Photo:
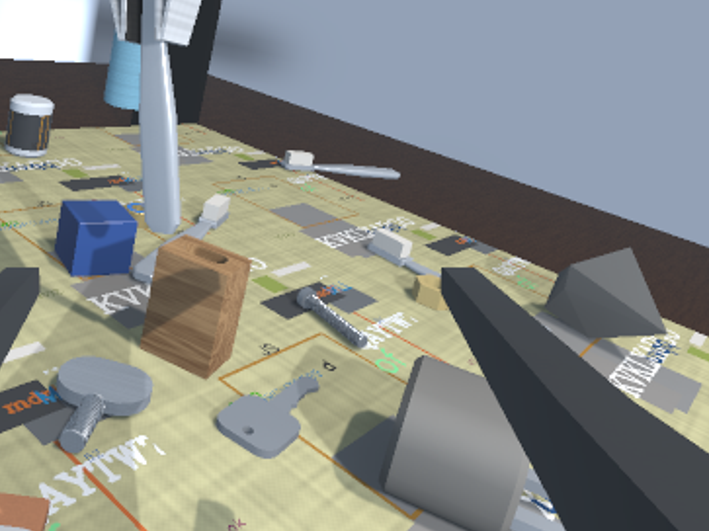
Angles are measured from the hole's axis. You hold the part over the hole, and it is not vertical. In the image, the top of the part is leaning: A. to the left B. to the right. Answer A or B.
A

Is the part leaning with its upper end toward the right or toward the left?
Its upper end is leaning toward the left.

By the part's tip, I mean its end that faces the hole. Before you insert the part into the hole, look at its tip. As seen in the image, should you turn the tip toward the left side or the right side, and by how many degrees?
The left side, 13 degrees

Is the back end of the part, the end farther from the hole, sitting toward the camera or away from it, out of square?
Away from it

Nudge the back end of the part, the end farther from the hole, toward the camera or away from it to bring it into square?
Toward the camera

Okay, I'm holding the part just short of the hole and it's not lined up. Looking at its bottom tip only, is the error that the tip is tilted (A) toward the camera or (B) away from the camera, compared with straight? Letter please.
A

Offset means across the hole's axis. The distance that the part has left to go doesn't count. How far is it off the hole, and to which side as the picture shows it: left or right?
17.0 mm to the left
